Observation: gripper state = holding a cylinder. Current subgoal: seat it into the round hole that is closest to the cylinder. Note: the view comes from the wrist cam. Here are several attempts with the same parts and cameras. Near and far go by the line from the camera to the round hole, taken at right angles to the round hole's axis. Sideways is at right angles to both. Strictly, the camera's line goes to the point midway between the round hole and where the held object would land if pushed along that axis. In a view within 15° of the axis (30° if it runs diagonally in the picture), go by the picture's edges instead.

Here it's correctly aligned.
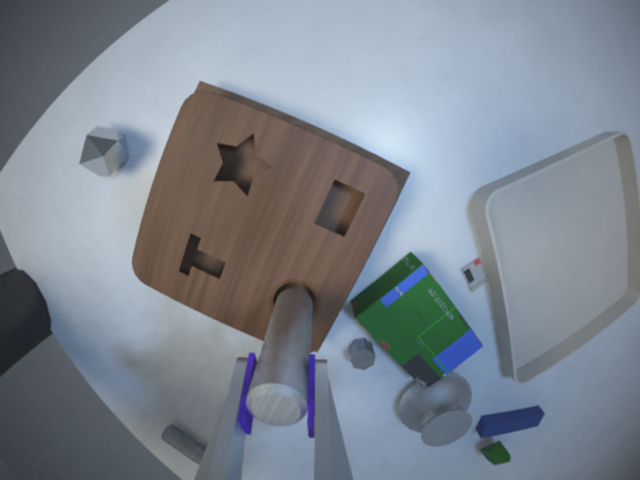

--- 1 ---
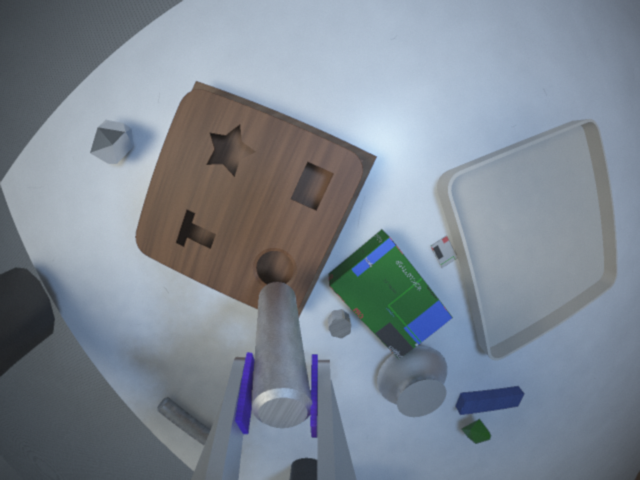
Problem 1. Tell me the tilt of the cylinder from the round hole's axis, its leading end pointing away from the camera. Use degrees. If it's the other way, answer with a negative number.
-0.8

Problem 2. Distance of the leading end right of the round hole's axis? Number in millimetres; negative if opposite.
6.6

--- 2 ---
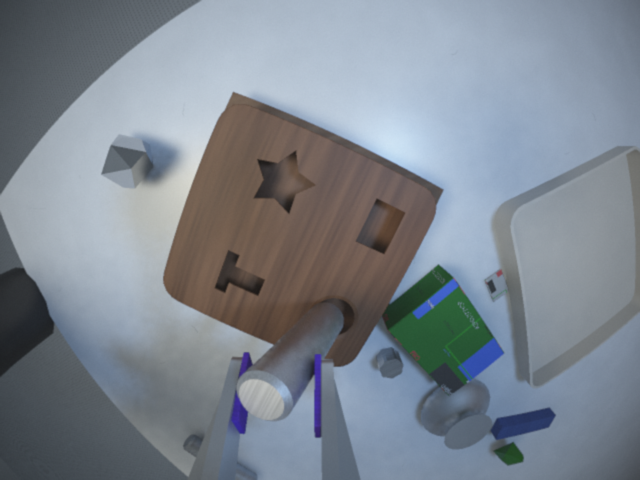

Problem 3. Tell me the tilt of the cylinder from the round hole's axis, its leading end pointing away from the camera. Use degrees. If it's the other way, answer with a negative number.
9.1

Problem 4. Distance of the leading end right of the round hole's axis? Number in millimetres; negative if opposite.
-3.5

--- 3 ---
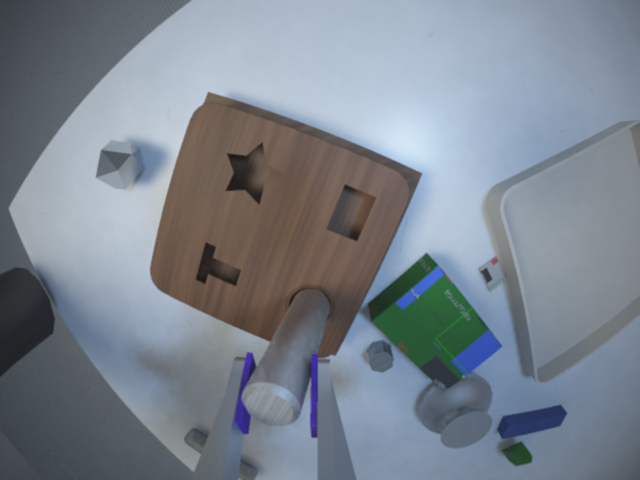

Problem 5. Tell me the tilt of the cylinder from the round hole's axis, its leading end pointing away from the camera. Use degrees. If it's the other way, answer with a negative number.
-0.9

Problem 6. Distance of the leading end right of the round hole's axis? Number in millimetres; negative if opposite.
0.5

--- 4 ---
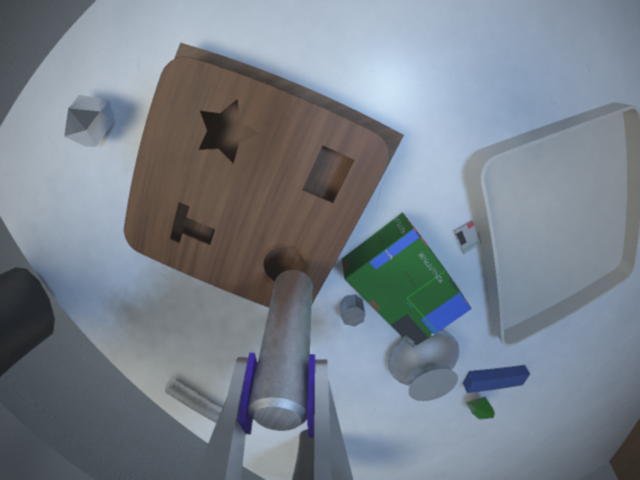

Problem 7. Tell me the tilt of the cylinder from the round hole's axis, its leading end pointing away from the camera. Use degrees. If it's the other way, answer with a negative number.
0.0

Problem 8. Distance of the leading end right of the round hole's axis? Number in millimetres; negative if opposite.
6.2

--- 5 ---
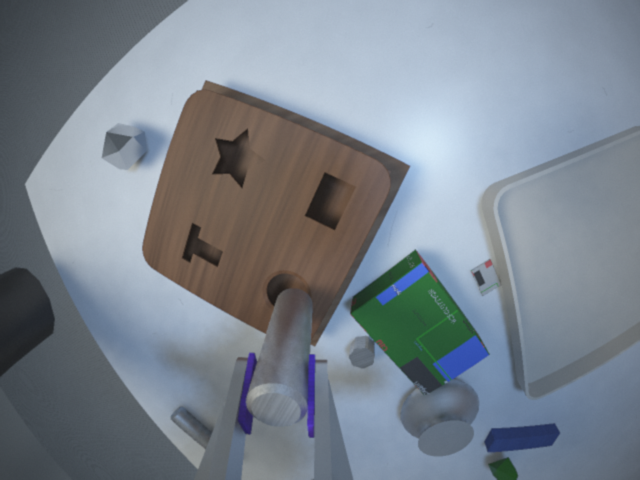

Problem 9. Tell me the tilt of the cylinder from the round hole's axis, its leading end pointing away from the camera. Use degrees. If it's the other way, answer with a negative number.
4.8

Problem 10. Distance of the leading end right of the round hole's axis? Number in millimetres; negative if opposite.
6.1

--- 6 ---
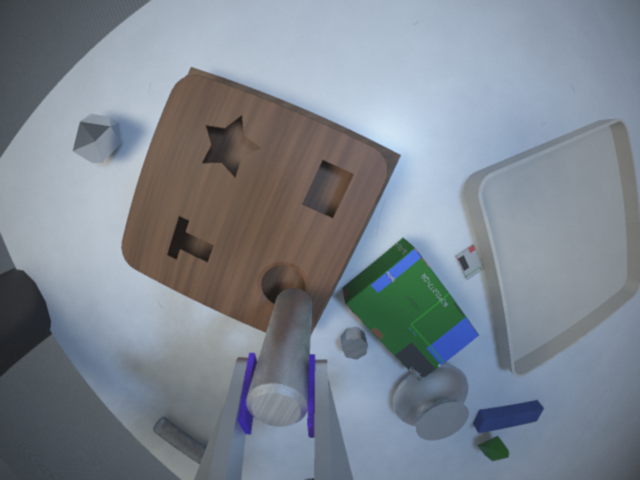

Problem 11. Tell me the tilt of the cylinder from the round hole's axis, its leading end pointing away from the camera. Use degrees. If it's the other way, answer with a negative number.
0.0

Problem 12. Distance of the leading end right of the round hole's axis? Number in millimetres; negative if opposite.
7.6

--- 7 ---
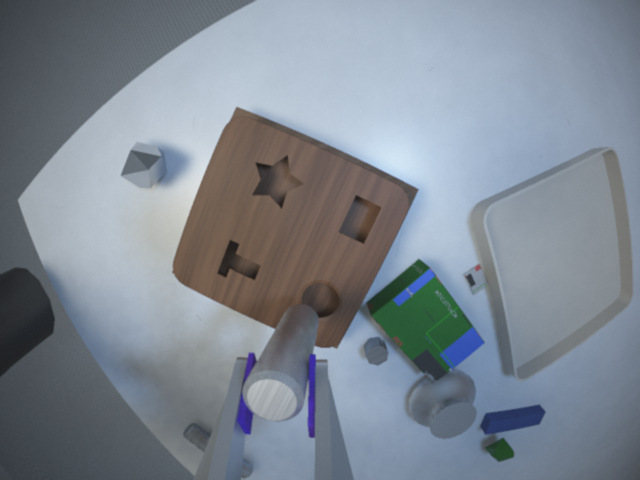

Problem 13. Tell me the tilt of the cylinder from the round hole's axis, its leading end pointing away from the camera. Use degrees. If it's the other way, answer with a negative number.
6.0

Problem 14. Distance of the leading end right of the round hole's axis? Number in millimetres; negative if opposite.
-9.4
